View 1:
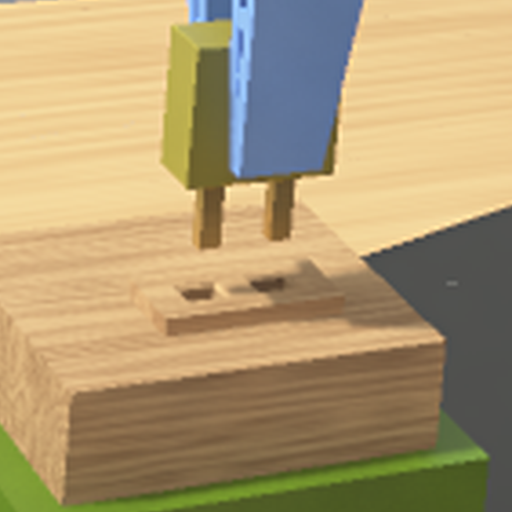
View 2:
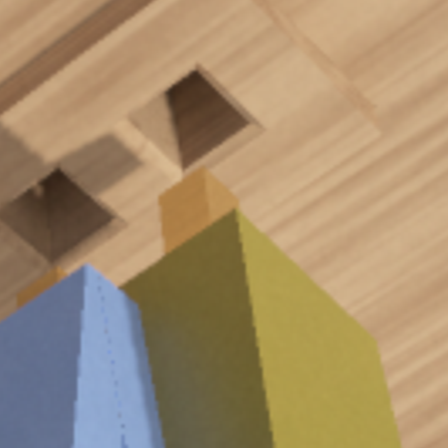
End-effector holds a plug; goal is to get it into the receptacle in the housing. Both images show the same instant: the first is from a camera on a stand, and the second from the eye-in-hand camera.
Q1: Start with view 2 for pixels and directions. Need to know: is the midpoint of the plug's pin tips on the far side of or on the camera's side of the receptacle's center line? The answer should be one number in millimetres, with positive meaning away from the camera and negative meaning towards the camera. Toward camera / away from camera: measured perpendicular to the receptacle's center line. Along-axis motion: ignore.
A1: 0
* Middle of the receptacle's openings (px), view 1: (237,286)
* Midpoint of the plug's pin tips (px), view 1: (241,241)
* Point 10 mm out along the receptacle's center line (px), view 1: (242,230)
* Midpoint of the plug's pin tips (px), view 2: (125,247)
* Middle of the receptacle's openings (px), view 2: (120,175)
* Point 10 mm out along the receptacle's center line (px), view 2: (128,270)
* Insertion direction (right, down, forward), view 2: [-0.01, -0.59, 0.81]
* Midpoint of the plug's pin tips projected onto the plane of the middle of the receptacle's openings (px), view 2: (119,170)
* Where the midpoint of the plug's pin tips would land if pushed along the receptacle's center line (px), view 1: (237,287)
